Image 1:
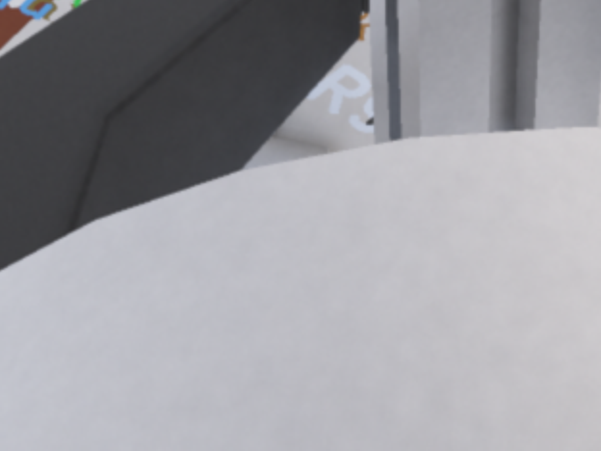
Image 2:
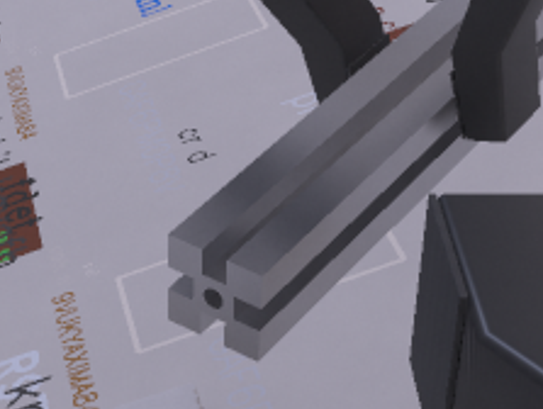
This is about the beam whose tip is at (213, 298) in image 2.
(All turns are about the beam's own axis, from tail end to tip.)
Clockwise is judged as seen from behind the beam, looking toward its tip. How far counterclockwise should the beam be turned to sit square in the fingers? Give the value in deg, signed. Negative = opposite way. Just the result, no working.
-18
